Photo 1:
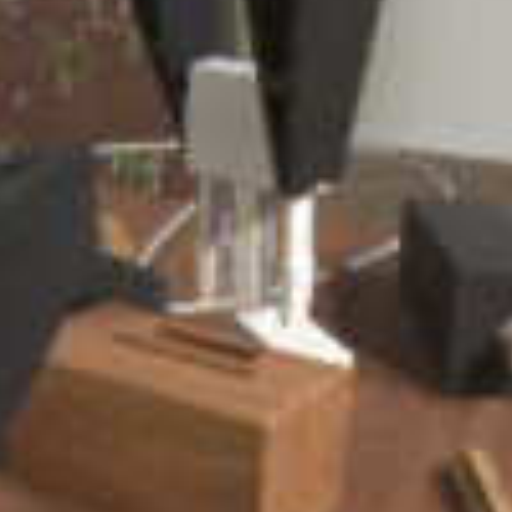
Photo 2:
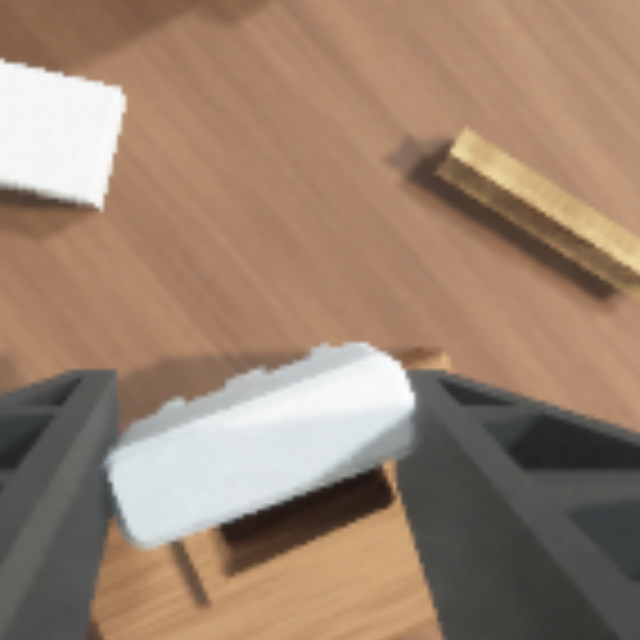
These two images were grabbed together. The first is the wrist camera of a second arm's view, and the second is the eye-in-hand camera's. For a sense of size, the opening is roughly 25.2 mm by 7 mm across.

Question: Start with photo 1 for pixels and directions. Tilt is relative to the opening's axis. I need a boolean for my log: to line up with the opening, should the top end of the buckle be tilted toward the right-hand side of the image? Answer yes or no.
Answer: yes

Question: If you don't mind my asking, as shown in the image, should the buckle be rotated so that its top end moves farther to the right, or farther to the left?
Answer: Its top end should move 2° farther to the right.

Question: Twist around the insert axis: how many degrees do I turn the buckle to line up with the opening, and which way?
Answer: 4°, counterclockwise

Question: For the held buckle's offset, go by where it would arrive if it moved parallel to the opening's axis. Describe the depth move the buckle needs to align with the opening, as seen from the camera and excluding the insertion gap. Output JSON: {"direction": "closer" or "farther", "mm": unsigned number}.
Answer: {"direction": "closer", "mm": 14.1}

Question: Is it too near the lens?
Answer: No

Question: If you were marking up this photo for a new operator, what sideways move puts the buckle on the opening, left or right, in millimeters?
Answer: Left, 9.6 mm

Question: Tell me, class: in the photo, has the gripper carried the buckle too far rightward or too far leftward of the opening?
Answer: It has carried it too far rightward.

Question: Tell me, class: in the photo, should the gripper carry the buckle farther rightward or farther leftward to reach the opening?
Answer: It should carry it farther leftward.

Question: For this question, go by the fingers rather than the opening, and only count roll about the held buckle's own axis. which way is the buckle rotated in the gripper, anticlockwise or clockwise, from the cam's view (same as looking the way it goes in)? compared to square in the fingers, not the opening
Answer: anticlockwise

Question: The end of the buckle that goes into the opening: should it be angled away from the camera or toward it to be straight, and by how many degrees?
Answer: Toward the camera, 3°

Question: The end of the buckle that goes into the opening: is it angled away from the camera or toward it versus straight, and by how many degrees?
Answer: Away from the camera, 3°

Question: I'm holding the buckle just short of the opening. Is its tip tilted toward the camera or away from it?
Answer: Away from the camera.
